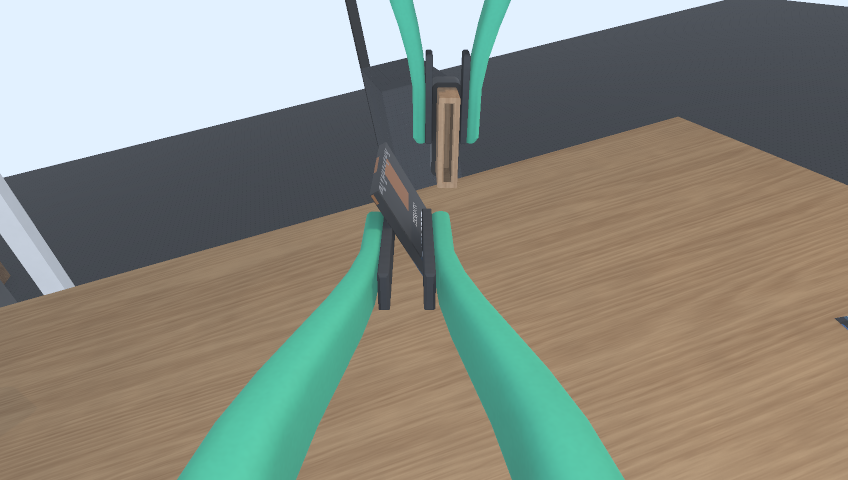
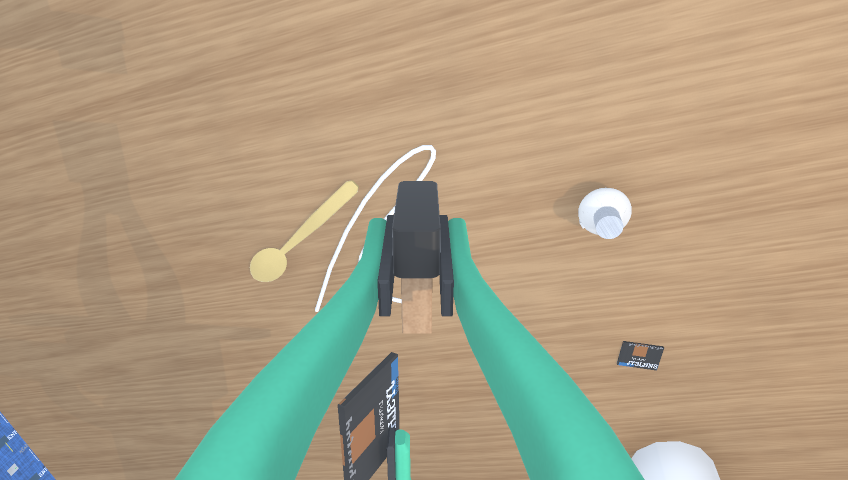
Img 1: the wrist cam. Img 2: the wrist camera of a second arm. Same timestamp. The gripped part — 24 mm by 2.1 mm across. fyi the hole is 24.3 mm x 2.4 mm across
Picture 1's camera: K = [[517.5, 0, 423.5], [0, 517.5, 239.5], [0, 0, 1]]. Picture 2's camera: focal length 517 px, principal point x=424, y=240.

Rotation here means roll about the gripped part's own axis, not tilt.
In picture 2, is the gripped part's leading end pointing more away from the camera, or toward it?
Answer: toward
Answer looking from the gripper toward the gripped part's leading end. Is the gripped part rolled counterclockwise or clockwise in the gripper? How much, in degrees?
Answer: 29 degrees counterclockwise
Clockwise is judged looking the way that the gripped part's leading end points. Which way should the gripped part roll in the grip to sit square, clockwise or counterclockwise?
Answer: clockwise
